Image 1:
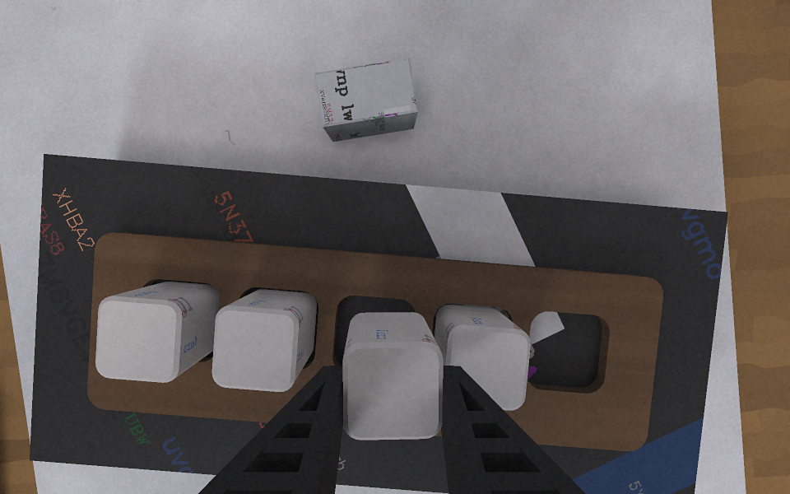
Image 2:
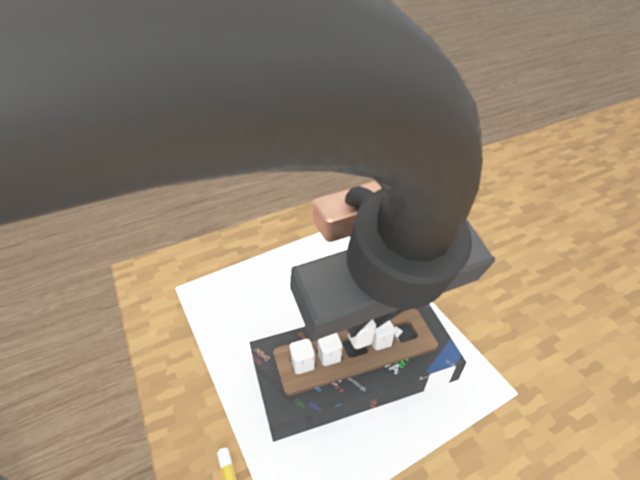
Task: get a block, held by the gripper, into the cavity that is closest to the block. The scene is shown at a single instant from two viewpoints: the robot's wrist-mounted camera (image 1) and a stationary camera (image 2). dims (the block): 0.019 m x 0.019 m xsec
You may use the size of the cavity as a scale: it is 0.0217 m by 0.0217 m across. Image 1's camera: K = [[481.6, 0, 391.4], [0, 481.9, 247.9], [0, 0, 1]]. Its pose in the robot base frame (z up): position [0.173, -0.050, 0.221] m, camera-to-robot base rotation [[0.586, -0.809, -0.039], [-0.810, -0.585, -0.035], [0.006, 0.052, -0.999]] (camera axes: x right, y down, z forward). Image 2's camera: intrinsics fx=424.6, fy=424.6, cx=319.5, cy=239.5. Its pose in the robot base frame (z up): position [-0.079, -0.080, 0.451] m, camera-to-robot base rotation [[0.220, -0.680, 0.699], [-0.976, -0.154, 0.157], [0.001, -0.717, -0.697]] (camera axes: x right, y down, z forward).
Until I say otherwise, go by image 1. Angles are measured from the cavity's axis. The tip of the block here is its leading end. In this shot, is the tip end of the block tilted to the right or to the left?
It's tilted to the left.
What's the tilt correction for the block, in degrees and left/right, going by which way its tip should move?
2° right
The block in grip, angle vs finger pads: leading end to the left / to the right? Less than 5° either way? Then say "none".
none
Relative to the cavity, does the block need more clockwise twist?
Yes.
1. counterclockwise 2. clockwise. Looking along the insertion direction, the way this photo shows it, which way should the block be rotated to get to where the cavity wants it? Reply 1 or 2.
2
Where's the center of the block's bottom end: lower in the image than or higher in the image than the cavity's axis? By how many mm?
lower, 0.5 mm
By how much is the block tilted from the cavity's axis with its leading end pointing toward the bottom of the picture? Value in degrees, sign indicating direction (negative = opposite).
-1
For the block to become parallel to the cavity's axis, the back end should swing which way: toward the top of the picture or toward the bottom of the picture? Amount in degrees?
up, 1°
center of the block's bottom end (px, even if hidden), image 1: (388, 349)
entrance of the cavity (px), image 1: (374, 336)
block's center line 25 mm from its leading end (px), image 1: (392, 385)
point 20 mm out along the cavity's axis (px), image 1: (371, 357)
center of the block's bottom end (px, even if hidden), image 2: (359, 338)
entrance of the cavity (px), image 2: (355, 346)
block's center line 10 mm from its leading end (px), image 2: (360, 332)
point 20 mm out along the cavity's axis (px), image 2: (356, 334)
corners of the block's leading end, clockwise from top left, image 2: (347, 334), (363, 328), (371, 343), (355, 349)
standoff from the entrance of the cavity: 11.5 mm
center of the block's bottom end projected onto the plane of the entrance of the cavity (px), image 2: (358, 345)
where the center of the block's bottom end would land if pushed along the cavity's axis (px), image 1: (388, 338)
